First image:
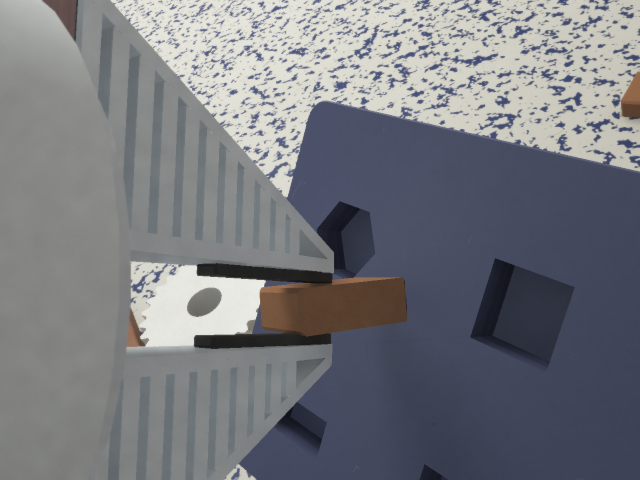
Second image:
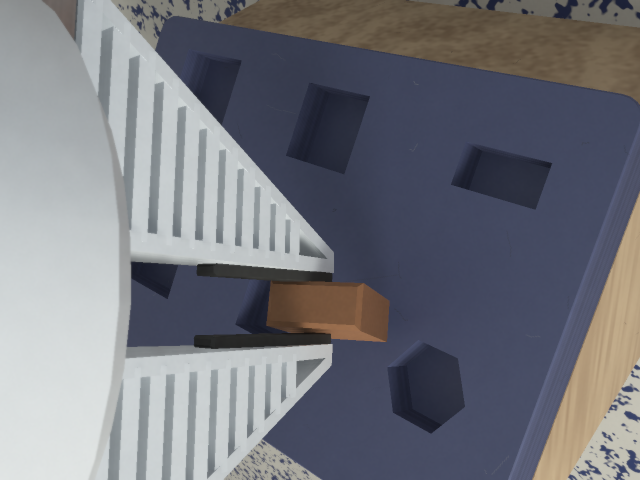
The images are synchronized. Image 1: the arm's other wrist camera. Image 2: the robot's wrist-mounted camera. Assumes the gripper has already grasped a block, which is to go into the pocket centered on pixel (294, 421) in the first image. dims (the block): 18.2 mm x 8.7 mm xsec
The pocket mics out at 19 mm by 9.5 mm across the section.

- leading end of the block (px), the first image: (382, 297)
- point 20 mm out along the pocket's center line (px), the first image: (230, 433)
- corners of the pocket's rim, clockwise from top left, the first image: (274, 386), (326, 422), (316, 459), (265, 420)
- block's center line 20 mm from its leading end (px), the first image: (297, 308)
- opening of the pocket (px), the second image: (499, 174)
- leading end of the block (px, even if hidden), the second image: (347, 319)
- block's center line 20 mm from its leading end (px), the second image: (319, 307)
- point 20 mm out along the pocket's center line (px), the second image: (457, 152)
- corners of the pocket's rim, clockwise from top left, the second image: (465, 141), (552, 163), (535, 209), (450, 184)
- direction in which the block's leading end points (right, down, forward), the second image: [0.30, 0.23, 0.92]
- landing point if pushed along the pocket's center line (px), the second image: (362, 320)
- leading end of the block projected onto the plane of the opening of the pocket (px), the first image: (399, 298)

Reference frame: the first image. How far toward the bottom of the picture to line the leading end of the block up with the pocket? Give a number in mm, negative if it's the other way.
+25.2

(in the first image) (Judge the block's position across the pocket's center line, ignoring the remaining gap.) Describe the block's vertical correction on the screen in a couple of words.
Move it down

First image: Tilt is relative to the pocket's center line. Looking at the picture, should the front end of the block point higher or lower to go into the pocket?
lower

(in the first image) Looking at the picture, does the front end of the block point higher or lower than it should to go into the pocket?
higher

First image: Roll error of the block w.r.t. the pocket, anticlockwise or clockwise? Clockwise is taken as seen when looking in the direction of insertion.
anticlockwise

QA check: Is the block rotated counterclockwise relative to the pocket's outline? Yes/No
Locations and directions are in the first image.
Yes

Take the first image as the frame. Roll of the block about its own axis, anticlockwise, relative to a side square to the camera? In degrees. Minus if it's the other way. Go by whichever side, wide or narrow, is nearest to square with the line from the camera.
-5

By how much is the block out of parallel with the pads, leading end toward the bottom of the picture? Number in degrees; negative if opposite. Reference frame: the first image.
-7

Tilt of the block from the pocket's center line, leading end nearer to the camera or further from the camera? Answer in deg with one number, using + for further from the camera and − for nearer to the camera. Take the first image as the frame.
-18

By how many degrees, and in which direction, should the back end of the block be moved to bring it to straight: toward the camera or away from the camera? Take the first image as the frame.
18°, toward the camera

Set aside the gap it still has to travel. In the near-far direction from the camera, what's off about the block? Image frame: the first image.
It's too near the camera.

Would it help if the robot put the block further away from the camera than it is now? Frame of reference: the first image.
Yes
